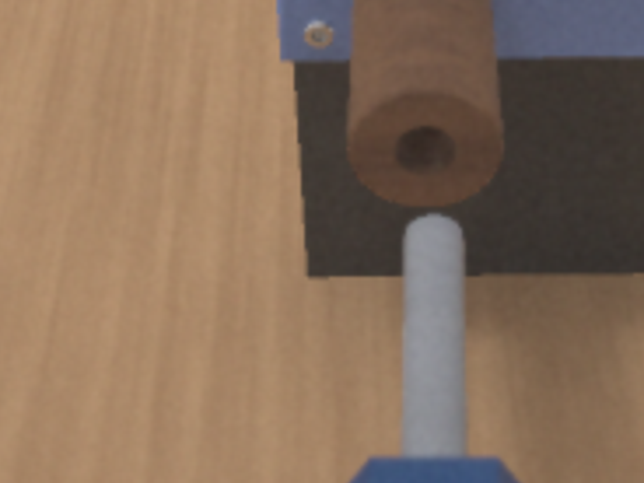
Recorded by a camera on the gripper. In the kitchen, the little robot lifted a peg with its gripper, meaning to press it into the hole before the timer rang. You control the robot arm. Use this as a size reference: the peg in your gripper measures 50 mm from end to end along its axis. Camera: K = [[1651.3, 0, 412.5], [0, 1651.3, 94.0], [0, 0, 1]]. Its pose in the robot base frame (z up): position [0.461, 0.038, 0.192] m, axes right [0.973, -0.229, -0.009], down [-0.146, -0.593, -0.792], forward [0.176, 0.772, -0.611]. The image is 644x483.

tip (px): [433, 237]
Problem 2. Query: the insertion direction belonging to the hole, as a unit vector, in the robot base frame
[0.22, 0.98, 0.00]
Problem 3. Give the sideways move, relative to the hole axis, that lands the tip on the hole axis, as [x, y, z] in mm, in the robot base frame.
[-0.6, 0.1, -3.9]
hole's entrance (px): [425, 151]
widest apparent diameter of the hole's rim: 63 px
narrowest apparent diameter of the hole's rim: 48 px
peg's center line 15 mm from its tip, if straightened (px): [436, 348]
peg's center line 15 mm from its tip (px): [434, 348]
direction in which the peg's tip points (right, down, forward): [0.01, -0.61, 0.79]
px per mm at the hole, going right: 9.2
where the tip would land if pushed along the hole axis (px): [430, 123]
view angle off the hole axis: 40°
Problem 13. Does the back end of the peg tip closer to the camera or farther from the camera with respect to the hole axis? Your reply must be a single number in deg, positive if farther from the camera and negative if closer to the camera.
0
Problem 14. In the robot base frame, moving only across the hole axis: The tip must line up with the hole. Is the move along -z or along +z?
-z
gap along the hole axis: 18 mm
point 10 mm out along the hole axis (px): [426, 212]
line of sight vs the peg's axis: 42°
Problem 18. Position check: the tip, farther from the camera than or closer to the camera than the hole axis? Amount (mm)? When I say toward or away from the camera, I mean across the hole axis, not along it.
4 mm closer
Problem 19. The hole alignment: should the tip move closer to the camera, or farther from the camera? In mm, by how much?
4 mm farther
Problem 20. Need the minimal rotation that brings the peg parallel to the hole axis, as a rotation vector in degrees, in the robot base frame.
[0, 0, 1]
